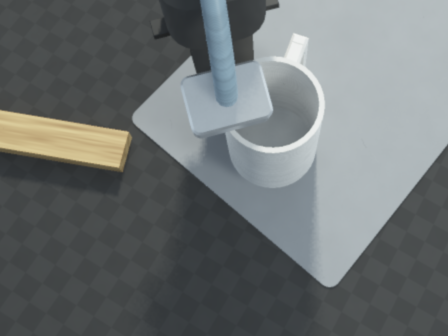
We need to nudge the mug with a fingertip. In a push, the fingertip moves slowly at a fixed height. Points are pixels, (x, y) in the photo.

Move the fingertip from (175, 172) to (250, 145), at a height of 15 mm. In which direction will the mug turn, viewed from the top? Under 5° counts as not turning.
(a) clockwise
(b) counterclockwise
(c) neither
c

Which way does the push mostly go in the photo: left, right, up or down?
right
